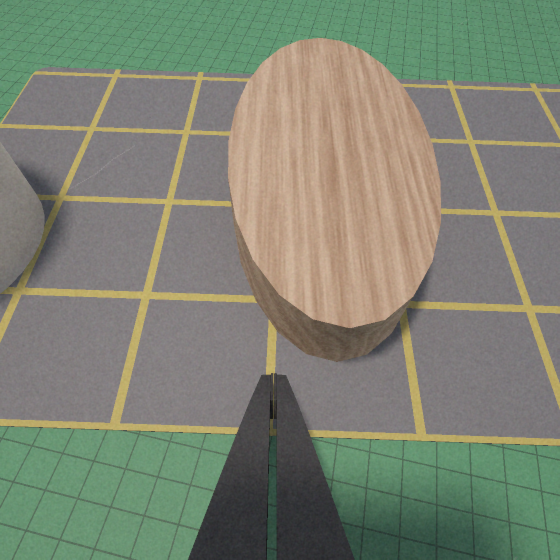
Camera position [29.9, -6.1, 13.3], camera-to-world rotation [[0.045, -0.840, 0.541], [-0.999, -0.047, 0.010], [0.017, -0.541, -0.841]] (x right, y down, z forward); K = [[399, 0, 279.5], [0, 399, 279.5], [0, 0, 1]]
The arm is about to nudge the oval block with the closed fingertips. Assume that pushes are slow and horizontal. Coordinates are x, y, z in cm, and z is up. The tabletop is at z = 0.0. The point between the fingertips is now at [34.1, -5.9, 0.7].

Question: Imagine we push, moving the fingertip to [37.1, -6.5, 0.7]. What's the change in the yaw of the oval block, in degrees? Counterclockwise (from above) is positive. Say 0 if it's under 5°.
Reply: 0
